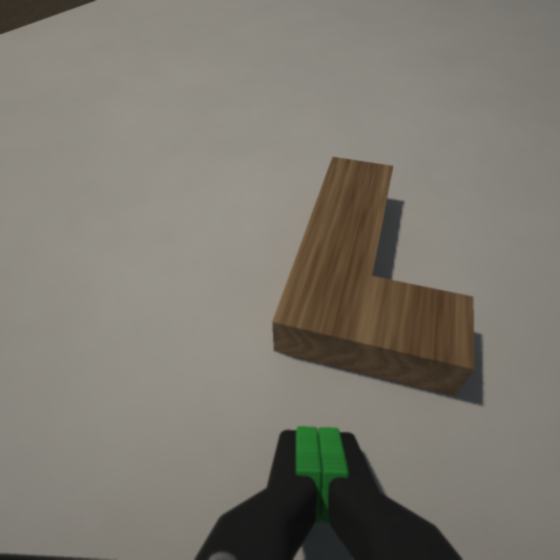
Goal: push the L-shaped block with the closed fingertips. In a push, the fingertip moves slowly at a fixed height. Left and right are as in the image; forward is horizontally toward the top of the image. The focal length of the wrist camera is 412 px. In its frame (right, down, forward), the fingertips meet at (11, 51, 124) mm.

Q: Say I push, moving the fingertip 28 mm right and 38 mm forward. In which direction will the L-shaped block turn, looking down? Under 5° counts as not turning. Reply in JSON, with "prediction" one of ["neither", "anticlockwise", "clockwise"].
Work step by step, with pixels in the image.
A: The push goes from (317, 448) to (390, 338).
In the image, it goes mostly up.
The center of mass is at (357, 267). Projected to the push's height, it's at (355, 272).
The push's line passes right of the center of mass.
Pushing up, right of the center of mass, turns it counterclockwise.
Answer: {"prediction": "anticlockwise"}
